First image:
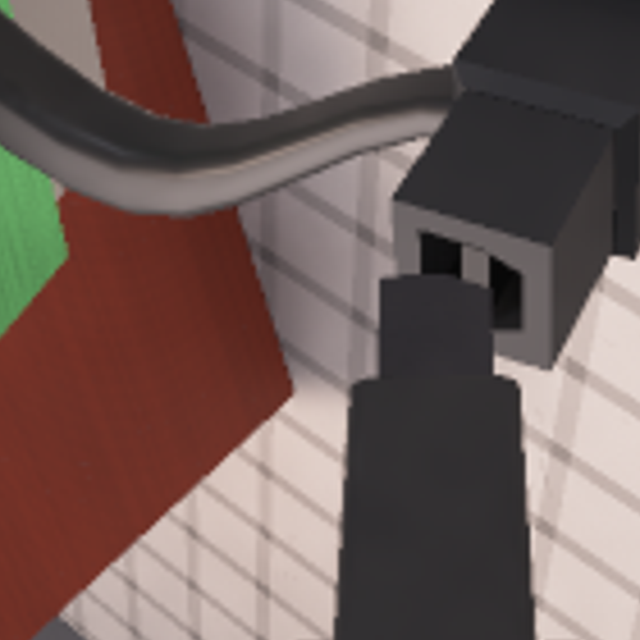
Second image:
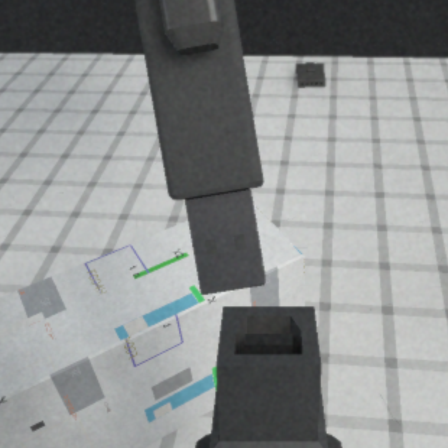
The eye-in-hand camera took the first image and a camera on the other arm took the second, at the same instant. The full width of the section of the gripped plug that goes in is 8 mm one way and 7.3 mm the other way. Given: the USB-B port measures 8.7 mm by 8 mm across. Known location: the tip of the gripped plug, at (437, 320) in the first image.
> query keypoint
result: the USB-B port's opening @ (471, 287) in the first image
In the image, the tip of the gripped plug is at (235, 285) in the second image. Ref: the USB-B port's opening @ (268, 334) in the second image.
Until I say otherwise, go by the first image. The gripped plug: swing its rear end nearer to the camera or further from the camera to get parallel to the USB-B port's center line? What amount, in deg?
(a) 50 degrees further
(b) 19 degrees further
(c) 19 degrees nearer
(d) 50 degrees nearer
b
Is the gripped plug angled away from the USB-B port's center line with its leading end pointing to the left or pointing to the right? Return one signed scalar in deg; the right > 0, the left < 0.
-19
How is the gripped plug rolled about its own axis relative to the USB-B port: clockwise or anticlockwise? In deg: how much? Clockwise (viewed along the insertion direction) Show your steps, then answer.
Across its leading end, its midline runs from (383, 321) to (491, 318)
Matched to the USB-B port, that would run from (383, 320) to (491, 320)
So it's rolled about 2° anticlockwise
Final answer: anticlockwise, 2 degrees
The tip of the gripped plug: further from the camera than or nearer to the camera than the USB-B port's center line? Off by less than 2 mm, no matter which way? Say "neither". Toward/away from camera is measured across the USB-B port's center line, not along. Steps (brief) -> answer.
The first image: leading end at (437, 320), USB-B port at (471, 287)
The second image: leading end at (235, 285), USB-B port at (268, 334)
Let g be the gap along the axis, d the offset away from the first image's camera, and s the offset to the right in the first image
s ≈ -0.9 mm
In the first image it looks 3.1 mm out along the axis: 0.79 g + 0.62 d = 3.1
In the second image it looks -4.3 mm across the axis (right is positive): 0.93 d + 0.38 s = -4.3
Solving: g = 7.3 mm, d = -4.3 mm
Final answer: nearer
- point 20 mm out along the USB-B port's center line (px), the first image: (345, 500)
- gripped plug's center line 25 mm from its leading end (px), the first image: (437, 607)
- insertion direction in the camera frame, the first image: [0.42, -0.56, 0.72]
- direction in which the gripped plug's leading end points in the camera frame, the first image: [0.00, -0.46, 0.89]
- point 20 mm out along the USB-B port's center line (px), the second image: (268, 198)
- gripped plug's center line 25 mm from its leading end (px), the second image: (202, 91)
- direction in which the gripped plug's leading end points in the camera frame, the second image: [0.16, 0.99, 0.05]
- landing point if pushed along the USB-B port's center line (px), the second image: (236, 330)
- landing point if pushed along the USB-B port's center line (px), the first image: (479, 248)
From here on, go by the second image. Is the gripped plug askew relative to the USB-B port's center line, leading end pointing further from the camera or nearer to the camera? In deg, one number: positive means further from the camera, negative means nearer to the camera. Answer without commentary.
-25
